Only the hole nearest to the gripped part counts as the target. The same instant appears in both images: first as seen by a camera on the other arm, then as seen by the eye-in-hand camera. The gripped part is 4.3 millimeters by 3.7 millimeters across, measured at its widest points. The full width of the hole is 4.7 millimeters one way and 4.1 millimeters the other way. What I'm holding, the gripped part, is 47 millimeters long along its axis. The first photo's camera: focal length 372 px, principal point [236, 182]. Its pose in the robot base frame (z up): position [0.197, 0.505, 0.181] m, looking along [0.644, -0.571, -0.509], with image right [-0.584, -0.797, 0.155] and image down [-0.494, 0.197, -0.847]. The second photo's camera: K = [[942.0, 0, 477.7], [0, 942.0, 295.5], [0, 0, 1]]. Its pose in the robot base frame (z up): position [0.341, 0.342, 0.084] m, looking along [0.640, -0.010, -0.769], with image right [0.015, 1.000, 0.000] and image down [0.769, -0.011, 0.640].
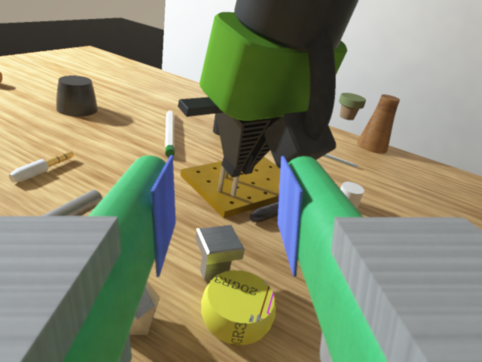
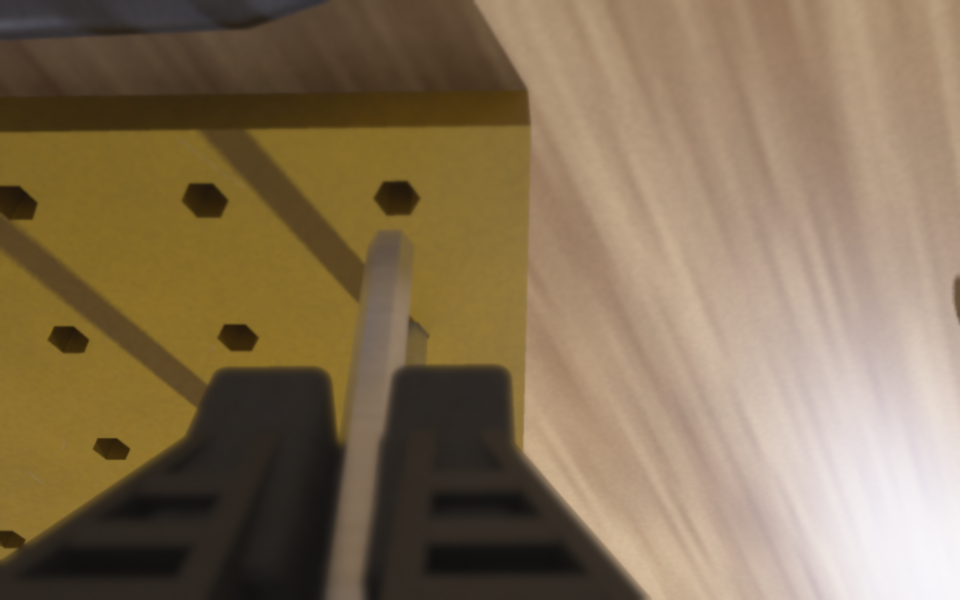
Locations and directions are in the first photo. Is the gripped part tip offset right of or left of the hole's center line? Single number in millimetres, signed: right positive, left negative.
0
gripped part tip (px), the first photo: [233, 195]
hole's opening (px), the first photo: [231, 202]
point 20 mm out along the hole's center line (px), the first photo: [235, 182]
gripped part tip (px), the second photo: [391, 244]
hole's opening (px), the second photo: [396, 198]
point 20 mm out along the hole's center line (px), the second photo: [380, 335]
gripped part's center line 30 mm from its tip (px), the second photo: [359, 511]
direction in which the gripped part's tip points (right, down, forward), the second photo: [0.00, -0.64, 0.77]
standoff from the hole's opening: 8 mm
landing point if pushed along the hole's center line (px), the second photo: [396, 198]
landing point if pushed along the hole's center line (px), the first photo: [231, 202]
